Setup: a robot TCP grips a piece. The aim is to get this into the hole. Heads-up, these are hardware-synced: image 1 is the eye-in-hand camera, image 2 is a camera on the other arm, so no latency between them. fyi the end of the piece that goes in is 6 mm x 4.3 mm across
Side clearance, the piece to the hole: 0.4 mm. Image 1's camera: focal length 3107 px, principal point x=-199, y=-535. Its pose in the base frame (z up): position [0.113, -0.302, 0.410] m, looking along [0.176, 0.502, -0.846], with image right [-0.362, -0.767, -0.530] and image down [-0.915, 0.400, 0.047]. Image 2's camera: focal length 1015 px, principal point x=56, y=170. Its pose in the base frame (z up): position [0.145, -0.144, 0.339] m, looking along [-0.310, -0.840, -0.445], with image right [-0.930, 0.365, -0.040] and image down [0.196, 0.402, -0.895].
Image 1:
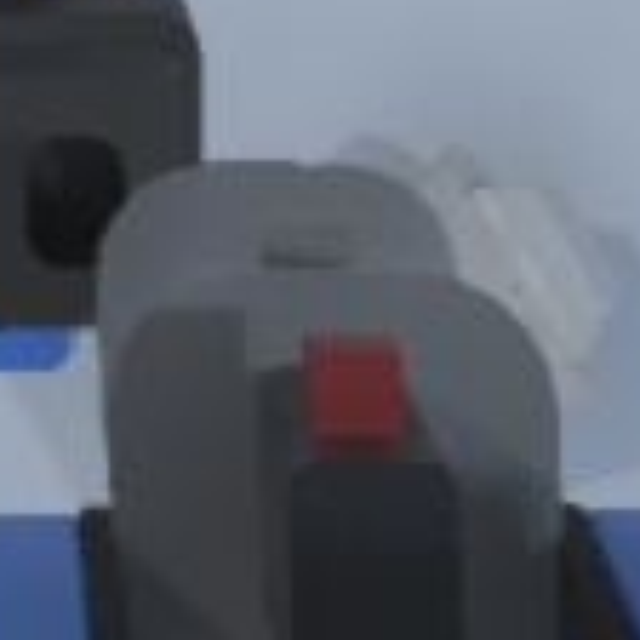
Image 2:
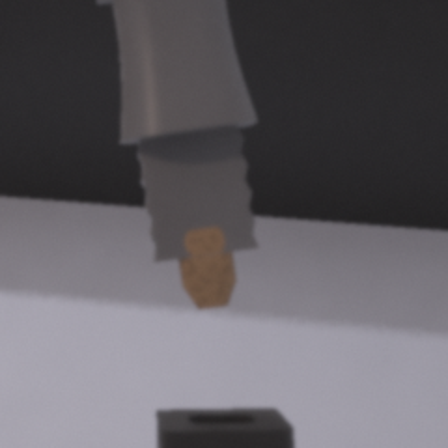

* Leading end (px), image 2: x=212, y=306
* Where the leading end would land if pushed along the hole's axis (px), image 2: x=215, y=404
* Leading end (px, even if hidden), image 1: x=249, y=266
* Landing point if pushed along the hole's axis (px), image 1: x=229, y=204

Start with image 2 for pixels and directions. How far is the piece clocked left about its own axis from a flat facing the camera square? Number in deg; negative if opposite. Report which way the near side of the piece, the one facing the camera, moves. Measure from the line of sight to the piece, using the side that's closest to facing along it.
-5

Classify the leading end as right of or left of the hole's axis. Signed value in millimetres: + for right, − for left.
-0.6

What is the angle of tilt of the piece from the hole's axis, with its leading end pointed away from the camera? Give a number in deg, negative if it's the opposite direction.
2
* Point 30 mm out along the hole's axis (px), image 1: x=101, y=394
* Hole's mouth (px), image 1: x=75, y=202
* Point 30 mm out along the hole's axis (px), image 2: x=212, y=133
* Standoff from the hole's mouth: 11.0 mm
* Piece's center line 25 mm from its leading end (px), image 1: x=288, y=374

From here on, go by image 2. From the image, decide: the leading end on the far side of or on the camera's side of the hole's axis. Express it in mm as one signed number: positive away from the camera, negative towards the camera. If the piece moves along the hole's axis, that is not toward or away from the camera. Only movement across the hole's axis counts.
7.9

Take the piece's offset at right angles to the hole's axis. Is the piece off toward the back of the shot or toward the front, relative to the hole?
Toward the back

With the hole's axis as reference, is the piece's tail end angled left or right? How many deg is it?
6 degrees left

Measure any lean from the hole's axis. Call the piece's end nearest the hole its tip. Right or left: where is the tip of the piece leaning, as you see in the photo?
right
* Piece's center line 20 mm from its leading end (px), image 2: x=187, y=131
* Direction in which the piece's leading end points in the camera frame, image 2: [0.14, 0.99, -0.03]
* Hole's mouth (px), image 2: x=221, y=418
